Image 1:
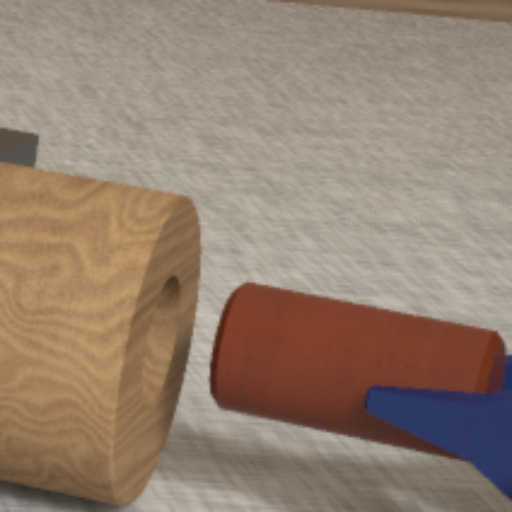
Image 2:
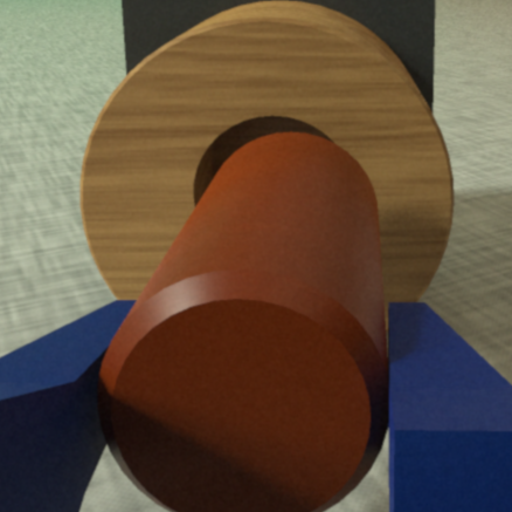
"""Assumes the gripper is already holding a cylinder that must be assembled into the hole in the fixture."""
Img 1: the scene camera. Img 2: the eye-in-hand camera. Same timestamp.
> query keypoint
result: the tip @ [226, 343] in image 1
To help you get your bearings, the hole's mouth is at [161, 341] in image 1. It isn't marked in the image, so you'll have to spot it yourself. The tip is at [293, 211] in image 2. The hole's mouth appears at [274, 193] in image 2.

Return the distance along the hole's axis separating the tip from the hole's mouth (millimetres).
12.4 mm
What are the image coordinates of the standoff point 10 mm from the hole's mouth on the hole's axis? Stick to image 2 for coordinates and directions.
[269, 213]
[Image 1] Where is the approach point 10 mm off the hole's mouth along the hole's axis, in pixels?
[209, 350]
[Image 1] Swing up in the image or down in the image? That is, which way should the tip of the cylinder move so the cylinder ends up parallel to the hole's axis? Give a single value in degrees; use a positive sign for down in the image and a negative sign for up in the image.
1
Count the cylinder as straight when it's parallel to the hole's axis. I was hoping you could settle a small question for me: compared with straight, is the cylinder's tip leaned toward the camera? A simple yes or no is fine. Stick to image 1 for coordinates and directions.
No
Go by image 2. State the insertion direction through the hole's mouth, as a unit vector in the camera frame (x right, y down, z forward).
[-0.06, -0.22, 0.97]
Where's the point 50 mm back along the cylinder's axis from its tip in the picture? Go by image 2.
[247, 393]
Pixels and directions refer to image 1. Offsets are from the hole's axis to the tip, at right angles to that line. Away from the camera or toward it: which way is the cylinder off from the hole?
away
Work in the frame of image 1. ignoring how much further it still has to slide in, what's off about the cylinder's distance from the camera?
it's too far
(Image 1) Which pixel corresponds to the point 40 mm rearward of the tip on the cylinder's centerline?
[421, 384]
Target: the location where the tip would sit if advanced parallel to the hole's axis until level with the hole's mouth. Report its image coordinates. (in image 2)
[297, 187]
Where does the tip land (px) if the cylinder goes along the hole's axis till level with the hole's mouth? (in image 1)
[166, 332]
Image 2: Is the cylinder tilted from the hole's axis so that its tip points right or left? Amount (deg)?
right, 2 degrees
